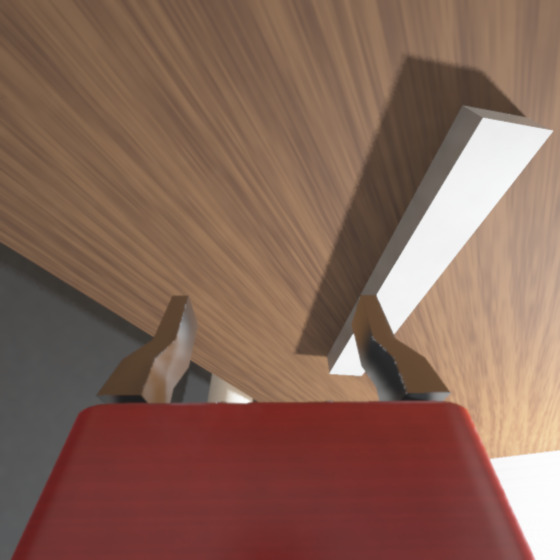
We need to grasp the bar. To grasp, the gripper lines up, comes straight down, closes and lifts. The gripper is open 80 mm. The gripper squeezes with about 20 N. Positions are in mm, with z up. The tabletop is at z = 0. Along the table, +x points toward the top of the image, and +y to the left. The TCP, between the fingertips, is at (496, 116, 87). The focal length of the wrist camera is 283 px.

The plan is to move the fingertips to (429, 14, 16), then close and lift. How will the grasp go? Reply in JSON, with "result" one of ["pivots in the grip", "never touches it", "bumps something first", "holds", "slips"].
{"result": "holds"}

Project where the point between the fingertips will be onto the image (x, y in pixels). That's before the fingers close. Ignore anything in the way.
(397, 292)
